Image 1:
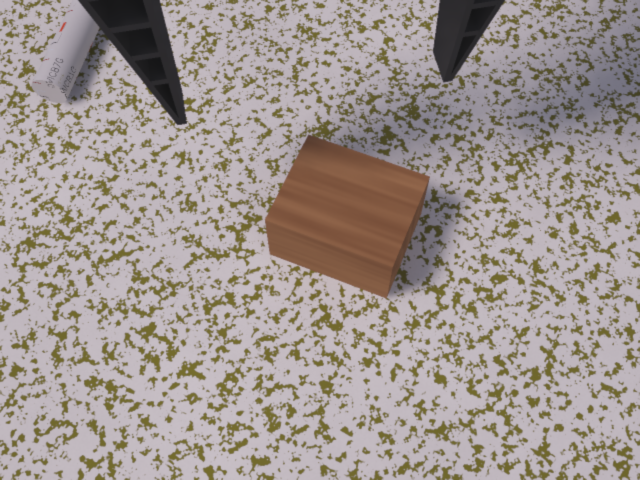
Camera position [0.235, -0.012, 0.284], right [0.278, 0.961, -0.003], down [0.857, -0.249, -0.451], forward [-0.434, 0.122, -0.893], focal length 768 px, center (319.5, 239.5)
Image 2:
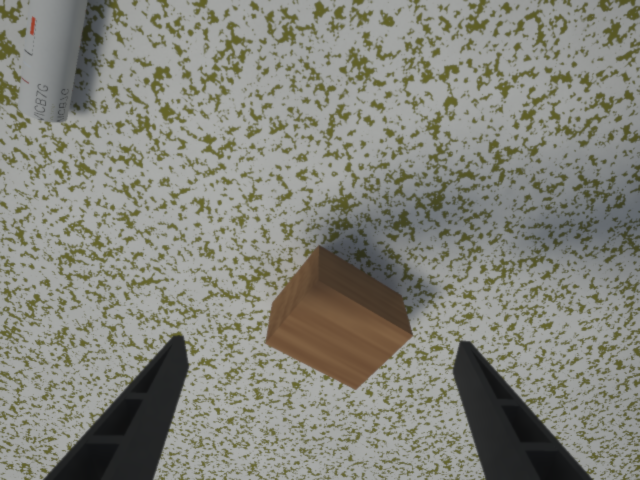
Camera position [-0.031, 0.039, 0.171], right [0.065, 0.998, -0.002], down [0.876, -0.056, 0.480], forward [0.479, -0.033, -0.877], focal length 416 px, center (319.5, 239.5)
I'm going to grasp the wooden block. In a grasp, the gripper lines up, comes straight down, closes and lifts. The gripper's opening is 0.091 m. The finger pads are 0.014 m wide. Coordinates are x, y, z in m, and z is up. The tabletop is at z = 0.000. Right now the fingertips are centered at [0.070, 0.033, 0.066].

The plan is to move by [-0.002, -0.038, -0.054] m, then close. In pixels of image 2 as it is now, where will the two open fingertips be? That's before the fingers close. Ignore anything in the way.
[136, 265] and [337, 269]

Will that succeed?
No.
